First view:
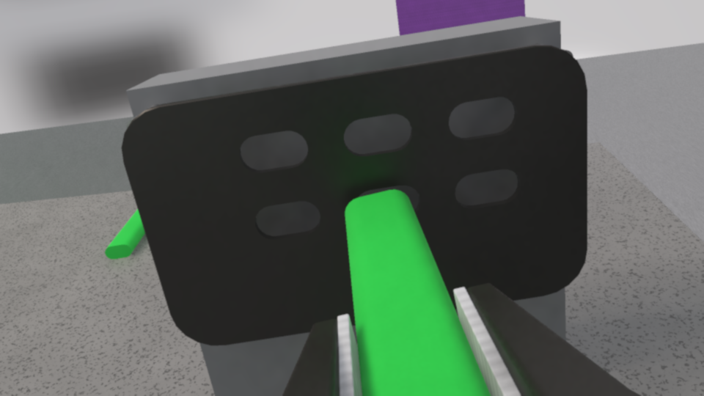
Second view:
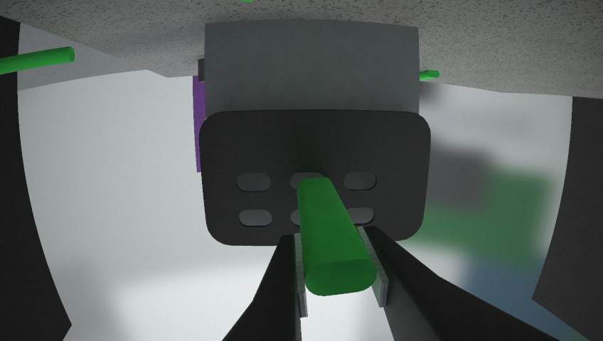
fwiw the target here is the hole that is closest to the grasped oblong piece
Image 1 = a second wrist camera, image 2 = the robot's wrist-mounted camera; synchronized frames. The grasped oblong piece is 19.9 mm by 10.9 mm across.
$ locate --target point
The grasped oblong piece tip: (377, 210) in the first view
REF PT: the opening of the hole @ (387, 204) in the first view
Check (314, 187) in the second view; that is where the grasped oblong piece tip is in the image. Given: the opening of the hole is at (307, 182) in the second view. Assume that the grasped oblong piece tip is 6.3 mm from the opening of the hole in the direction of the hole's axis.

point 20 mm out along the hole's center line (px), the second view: (309, 192)
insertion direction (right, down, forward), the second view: [-0.03, -0.23, 0.97]
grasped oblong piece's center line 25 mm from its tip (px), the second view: (318, 201)
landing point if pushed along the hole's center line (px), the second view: (313, 184)
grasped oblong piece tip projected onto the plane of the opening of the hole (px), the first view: (376, 202)

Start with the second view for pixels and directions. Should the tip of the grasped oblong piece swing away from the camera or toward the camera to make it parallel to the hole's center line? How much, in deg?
0°

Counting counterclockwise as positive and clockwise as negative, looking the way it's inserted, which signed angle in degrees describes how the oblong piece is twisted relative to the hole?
5°

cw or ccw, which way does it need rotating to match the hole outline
cw

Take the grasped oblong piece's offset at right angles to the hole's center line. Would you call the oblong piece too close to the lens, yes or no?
No

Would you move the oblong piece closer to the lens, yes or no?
Yes
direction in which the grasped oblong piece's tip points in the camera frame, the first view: [-0.04, -0.34, 0.94]

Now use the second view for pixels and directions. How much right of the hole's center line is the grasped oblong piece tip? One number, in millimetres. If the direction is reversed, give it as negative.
3.0

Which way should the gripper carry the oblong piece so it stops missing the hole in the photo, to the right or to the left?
It should carry it to the left.
